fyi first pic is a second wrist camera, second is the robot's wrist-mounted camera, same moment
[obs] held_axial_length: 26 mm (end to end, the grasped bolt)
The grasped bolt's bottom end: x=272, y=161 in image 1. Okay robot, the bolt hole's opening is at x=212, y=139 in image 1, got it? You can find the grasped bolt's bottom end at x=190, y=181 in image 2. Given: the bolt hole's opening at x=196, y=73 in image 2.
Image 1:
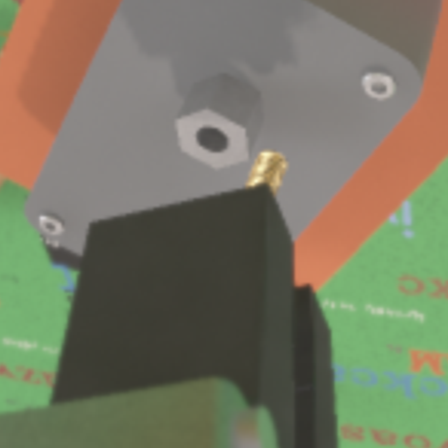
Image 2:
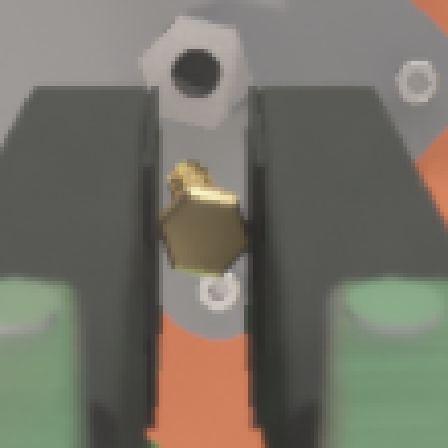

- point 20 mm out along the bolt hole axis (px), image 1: x=162, y=252
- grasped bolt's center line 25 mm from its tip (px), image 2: x=204, y=233
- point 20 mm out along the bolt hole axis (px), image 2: x=195, y=90
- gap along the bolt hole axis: 4.1 mm
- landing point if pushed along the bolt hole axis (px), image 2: x=190, y=175
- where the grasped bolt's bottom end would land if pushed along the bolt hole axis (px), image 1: x=280, y=139

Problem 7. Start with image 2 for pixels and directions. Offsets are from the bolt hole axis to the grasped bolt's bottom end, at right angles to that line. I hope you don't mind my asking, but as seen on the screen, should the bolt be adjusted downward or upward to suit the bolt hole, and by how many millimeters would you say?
Upward, 9.6 mm

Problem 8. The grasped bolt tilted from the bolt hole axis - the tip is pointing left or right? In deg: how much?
left, 2.9 degrees

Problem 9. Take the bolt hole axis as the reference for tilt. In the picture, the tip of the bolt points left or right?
left
